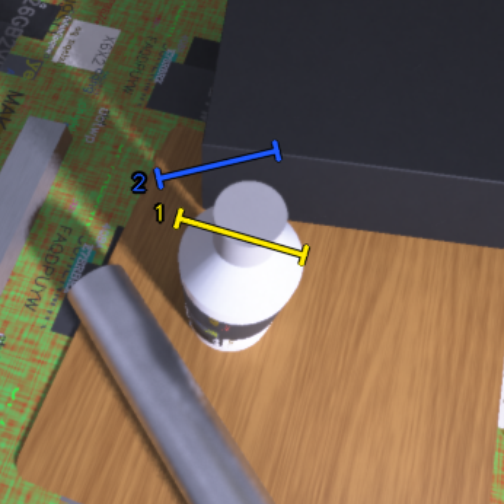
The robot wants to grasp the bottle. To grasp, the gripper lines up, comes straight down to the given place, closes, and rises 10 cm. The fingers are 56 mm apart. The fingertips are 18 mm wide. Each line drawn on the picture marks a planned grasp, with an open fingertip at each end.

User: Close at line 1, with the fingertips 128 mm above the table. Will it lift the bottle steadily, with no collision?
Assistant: Yes.
